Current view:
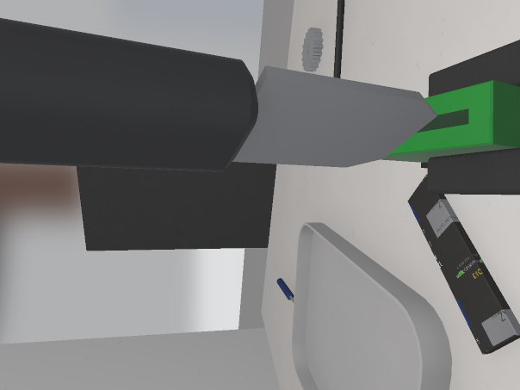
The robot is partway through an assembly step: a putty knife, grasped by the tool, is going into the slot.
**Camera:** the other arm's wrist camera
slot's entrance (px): (414,126)
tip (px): (406,137)
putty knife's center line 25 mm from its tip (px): (307,127)
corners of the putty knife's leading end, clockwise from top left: (381,155), (435,112), (437,116), (382,158)
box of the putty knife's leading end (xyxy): [381, 112, 437, 158]
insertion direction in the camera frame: [0.89, 0.00, 0.46]
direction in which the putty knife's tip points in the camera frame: [0.91, 0.01, 0.40]
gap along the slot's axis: 0.55 cm
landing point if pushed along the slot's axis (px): (424,139)
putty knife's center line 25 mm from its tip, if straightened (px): (312,127)
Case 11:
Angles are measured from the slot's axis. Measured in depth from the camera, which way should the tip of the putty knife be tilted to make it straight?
Away from the camera
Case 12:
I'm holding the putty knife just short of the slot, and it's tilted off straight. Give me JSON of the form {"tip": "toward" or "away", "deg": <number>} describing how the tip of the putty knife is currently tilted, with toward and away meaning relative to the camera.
{"tip": "toward", "deg": 3.8}
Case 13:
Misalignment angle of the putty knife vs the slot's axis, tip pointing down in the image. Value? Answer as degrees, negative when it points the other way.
-0.5
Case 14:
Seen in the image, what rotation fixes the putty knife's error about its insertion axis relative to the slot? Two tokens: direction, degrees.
clockwise 25.8
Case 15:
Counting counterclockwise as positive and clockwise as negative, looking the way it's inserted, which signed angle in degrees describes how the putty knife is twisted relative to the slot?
25.8°
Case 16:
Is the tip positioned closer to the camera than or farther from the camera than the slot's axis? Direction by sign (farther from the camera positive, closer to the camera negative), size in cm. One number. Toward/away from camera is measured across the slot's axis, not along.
-0.33
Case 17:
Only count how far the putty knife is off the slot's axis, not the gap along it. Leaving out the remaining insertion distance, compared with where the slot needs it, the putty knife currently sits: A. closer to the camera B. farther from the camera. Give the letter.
A
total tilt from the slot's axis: 3.8 degrees
